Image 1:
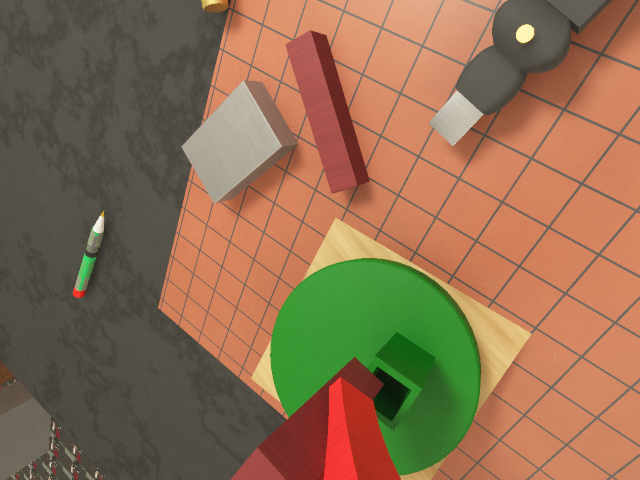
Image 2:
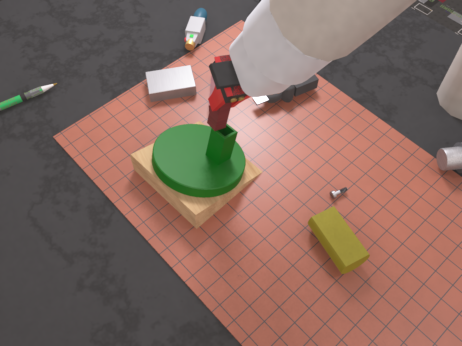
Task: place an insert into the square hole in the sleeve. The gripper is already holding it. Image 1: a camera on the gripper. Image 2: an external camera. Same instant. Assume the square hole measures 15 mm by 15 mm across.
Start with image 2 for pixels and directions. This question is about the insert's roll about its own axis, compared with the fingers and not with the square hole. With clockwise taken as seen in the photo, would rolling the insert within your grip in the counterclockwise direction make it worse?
Yes
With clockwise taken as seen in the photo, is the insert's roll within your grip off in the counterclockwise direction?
Yes
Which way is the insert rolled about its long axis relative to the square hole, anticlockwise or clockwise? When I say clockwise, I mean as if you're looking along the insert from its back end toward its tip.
Clockwise
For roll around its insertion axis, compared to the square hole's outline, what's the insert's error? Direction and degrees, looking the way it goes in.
Clockwise 9°
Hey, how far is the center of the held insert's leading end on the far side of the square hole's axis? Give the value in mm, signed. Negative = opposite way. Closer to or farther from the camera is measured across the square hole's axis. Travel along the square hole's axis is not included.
+3.8
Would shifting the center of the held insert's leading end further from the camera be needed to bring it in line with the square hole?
No
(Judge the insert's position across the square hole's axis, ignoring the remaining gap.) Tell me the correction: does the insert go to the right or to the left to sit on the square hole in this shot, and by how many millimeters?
To the right, 10.1 millimeters
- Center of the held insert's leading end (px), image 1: (357, 383)
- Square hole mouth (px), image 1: (384, 393)
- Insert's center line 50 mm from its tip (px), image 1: (303, 445)
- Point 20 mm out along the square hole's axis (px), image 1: (370, 415)
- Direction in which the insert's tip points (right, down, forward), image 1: [0.38, -0.02, 0.92]
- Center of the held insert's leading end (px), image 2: (216, 125)
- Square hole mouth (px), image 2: (224, 129)
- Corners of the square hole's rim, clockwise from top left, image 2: (215, 128), (224, 123), (234, 131), (224, 136)
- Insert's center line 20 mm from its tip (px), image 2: (219, 110)
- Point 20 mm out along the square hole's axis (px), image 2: (228, 115)
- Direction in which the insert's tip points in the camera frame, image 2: [-0.20, 0.69, 0.70]
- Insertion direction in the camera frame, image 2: [-0.20, 0.69, 0.70]
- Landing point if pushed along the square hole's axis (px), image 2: (216, 125)
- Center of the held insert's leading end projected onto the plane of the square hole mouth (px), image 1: (357, 383)
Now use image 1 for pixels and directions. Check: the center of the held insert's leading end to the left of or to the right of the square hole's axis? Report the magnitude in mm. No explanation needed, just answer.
Left, 10.4 mm
